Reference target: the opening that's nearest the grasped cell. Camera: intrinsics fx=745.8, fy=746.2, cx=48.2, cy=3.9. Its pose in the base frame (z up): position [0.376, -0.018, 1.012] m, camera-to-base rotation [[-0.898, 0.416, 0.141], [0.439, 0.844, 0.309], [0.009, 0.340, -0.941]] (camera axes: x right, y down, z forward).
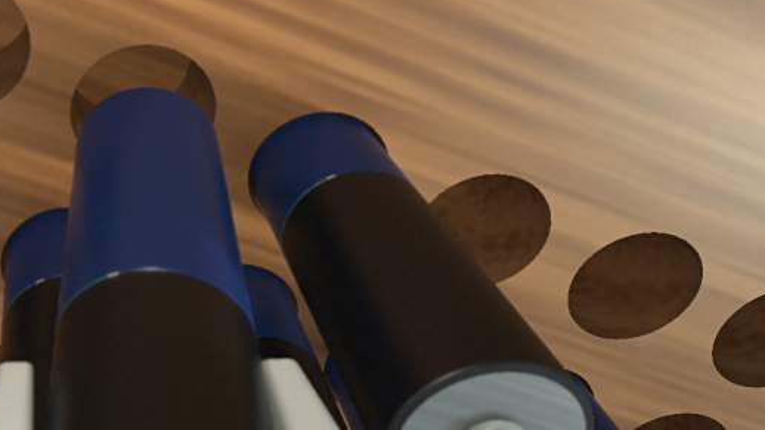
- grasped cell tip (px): [146, 147]
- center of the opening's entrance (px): [143, 111]
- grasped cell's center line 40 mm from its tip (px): [155, 376]
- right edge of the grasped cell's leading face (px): [216, 135]
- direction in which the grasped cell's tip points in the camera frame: [0.10, -0.40, 0.91]
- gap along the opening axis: 6.3 mm
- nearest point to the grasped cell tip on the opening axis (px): [148, 132]
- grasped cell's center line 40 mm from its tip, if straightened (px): [200, 357]
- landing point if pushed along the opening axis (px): [141, 126]
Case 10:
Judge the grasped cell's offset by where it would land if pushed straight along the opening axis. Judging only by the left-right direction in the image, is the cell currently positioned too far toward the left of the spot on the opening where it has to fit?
Yes
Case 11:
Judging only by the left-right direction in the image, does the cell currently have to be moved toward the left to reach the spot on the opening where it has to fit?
No
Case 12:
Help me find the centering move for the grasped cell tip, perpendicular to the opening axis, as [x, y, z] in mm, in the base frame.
[-1.3, -2.2, 0.0]
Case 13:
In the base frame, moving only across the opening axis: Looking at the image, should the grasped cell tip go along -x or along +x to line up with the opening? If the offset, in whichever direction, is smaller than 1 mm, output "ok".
-x
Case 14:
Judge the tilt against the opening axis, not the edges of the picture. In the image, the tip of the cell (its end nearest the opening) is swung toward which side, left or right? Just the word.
right
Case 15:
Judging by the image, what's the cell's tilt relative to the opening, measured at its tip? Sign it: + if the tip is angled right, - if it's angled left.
7°
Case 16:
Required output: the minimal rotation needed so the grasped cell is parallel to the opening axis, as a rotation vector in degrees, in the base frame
[1, -7, 0]
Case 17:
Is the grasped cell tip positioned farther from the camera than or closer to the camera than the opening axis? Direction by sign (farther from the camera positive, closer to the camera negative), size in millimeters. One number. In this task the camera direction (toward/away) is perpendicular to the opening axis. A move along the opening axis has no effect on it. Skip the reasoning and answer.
2.4
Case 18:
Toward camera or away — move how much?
2.4 mm toward the camera.
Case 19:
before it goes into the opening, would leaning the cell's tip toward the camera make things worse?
yes
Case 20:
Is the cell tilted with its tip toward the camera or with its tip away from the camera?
It's tilted 2° with its tip toward the camera.
